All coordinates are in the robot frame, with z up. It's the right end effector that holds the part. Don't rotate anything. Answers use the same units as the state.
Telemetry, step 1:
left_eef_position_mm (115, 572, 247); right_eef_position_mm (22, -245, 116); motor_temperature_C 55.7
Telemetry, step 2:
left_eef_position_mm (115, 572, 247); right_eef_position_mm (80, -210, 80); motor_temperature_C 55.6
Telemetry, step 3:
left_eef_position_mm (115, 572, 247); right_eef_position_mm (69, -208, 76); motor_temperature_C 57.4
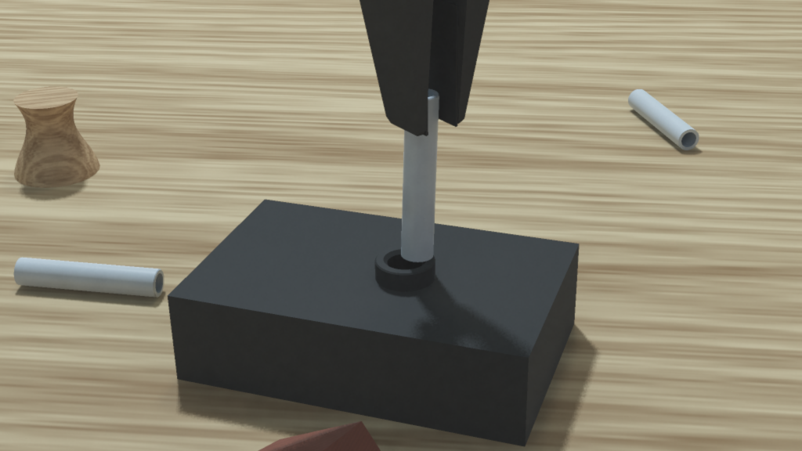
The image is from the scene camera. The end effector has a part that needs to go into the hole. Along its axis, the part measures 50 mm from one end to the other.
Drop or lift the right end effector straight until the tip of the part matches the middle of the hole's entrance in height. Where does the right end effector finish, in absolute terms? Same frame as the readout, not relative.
(69, -208, 76)
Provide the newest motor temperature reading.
57.4 C
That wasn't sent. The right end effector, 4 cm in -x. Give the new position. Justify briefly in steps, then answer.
Now at (69, -208, 76)
Move by (-40, 0, 0)
x: 69 - 40 = 29
y: -208 + 0 = -208
z: 76 + 0 = 76
=> (29, -208, 76)
